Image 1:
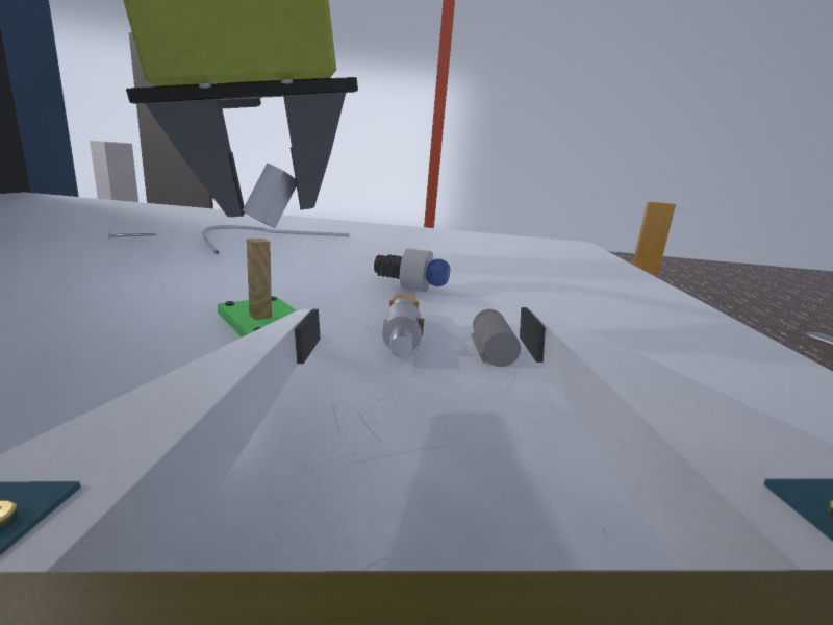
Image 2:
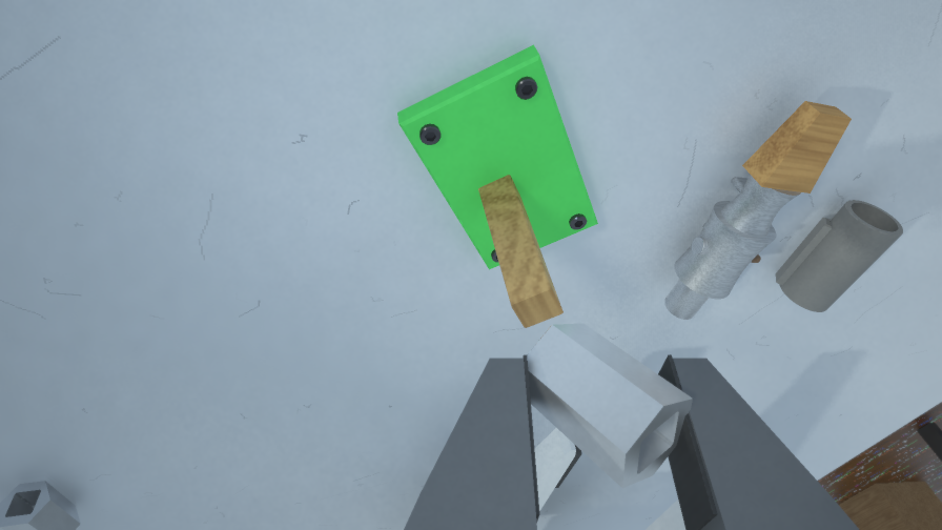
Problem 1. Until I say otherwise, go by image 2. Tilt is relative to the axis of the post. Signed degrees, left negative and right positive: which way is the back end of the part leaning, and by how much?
+29°
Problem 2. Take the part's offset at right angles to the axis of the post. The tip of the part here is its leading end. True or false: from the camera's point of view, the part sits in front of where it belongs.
False
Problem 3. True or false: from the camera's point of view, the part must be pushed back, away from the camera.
False
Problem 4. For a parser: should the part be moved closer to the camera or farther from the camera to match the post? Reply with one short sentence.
It should be moved closer to the camera.
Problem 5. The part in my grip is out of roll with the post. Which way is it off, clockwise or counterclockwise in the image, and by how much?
Clockwise, by 21°.
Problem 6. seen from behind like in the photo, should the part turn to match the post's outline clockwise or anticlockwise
anticlockwise
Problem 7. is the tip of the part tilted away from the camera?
yes
